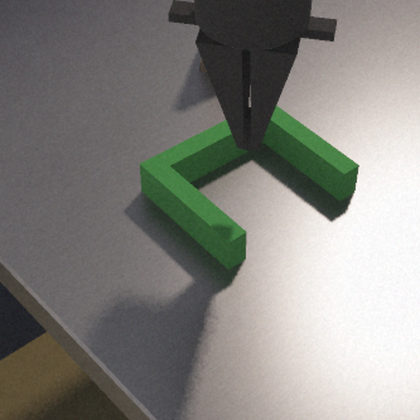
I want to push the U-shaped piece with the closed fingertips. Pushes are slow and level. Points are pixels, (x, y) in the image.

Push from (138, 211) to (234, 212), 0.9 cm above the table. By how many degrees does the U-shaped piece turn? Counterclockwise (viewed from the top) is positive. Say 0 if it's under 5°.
26
